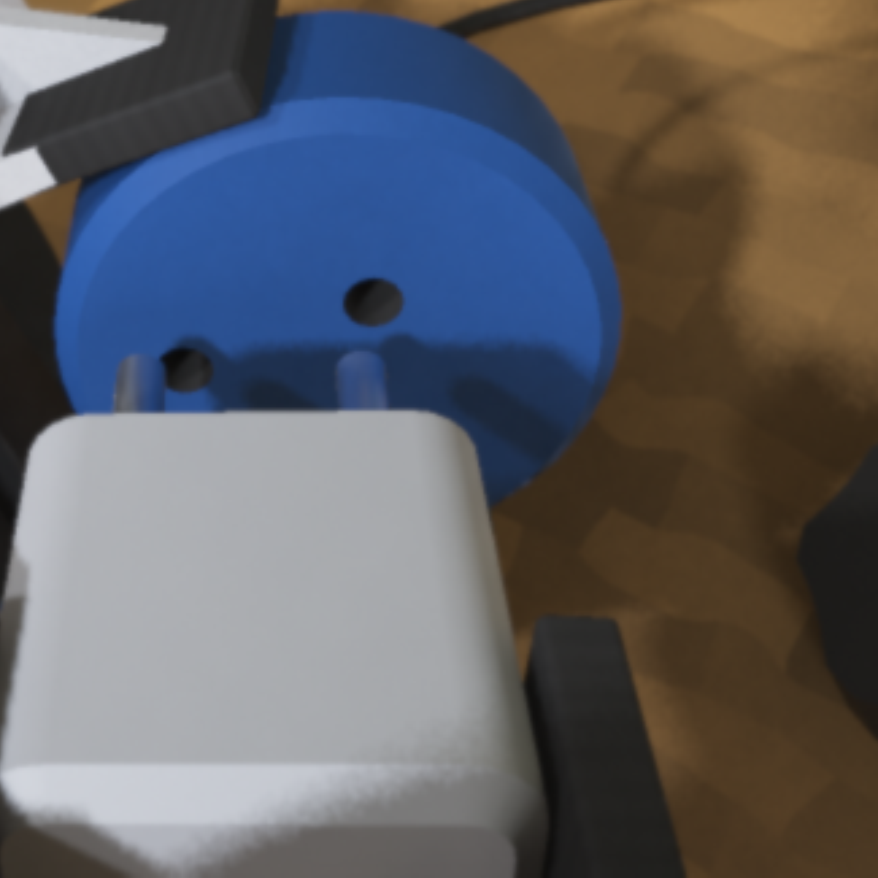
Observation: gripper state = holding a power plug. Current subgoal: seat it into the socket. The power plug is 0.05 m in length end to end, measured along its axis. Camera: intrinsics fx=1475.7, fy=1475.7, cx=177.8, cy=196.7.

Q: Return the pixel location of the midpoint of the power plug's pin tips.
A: (250, 368)
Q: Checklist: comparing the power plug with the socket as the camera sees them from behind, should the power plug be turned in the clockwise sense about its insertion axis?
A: No
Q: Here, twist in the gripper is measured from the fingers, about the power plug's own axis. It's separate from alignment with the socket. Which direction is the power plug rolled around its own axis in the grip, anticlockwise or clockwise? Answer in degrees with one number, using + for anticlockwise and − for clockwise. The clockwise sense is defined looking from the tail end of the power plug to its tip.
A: 3
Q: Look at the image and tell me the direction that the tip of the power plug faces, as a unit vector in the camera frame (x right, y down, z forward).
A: [0.03, -0.53, 0.85]
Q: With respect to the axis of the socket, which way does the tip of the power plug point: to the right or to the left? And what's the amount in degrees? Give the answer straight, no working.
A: 0°
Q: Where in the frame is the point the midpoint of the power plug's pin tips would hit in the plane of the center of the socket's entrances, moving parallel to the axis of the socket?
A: (250, 316)
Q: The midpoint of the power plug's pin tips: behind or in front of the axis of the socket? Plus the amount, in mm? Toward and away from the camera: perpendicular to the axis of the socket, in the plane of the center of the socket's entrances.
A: in front, 2.4 mm
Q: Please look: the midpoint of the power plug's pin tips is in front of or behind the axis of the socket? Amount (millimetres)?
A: in front, 2.4 mm
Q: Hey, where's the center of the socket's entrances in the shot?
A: (277, 337)
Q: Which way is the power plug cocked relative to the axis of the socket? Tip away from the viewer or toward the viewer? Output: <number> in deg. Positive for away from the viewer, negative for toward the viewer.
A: 0
